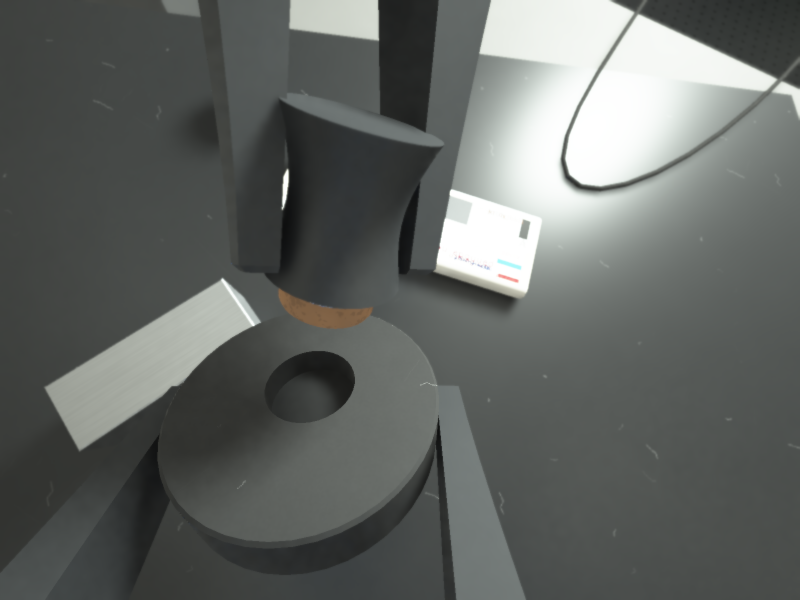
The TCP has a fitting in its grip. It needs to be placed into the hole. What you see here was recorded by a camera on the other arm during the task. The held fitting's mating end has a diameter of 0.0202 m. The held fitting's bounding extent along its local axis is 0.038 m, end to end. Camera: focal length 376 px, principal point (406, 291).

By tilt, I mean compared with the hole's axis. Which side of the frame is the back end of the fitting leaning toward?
Right

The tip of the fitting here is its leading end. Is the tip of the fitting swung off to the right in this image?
No.

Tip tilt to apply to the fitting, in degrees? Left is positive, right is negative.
-18°

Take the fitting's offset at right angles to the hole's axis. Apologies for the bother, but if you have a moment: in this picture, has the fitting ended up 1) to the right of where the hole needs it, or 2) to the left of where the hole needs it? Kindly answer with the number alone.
1

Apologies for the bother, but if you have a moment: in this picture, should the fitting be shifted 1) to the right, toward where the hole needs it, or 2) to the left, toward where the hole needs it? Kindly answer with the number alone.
2

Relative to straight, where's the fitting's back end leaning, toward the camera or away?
It's leaning away from the camera.

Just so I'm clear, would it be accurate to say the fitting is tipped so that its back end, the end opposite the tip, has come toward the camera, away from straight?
No
